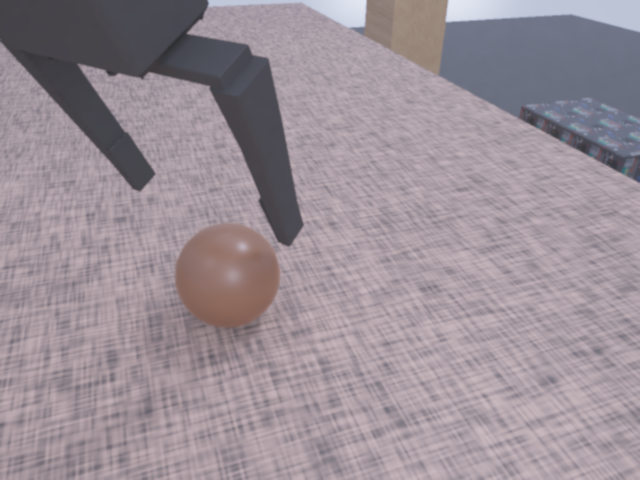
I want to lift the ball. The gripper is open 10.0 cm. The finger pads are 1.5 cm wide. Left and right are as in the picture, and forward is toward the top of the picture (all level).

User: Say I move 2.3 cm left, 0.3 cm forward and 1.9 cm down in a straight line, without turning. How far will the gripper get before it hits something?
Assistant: About 1.0 cm
